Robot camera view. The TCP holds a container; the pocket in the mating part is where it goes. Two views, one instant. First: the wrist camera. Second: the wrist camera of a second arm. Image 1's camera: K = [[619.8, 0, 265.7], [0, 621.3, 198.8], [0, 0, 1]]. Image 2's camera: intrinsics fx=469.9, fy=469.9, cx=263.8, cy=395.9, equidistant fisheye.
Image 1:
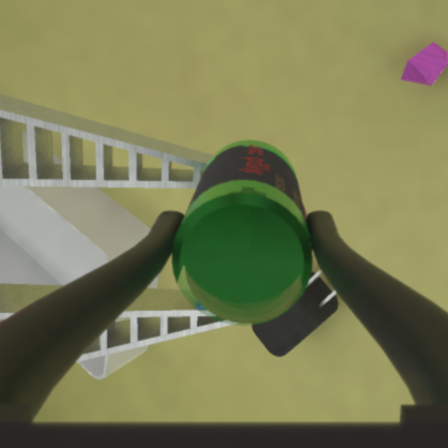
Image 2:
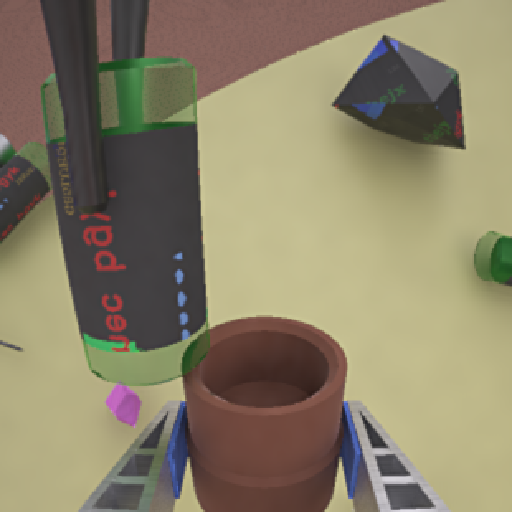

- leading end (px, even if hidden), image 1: (249, 186)
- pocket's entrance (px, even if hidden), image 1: (244, 268)
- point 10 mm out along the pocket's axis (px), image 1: (241, 280)
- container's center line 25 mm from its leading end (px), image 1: (247, 208)
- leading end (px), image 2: (149, 355)
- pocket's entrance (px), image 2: (264, 358)
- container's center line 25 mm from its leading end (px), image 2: (135, 259)
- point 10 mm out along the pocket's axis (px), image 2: (264, 323)
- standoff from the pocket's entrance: 1 mm
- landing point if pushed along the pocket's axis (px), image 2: (149, 358)
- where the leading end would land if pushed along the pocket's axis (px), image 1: (250, 185)
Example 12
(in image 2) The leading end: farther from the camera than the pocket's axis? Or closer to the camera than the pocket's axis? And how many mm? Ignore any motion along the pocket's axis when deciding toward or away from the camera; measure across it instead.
5 mm farther
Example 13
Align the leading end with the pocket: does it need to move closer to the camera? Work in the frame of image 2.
yes
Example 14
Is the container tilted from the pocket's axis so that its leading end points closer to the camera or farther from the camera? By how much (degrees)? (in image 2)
3° closer
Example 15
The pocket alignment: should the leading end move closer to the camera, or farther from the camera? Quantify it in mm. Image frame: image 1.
28 mm farther
